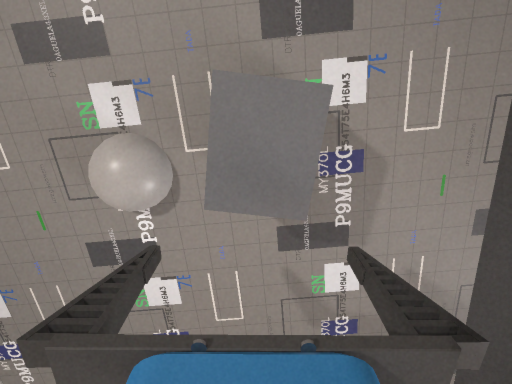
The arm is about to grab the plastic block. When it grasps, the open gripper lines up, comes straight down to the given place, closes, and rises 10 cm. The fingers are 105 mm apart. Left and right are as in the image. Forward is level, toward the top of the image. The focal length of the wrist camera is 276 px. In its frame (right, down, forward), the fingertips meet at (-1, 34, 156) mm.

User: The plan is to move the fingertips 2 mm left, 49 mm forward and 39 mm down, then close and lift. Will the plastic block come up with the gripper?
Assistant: Yes
